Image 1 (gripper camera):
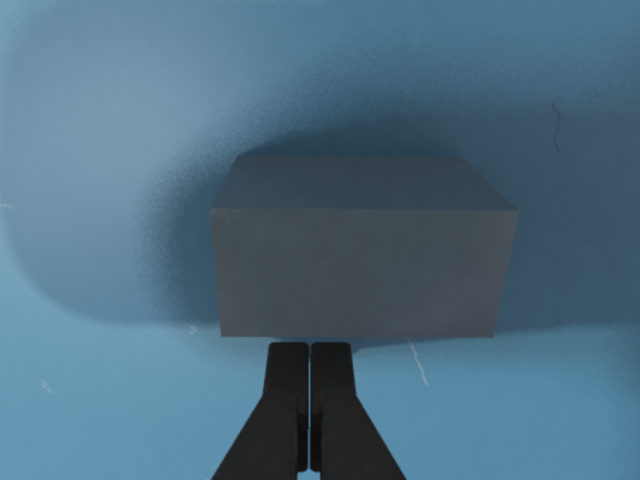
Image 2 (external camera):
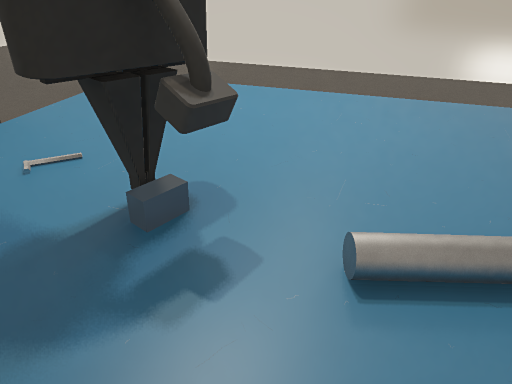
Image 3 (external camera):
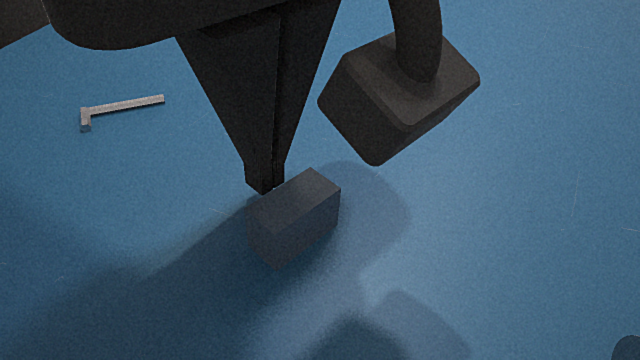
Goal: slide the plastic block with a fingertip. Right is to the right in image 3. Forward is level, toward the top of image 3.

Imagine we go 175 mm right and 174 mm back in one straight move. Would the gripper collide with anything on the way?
Yes.
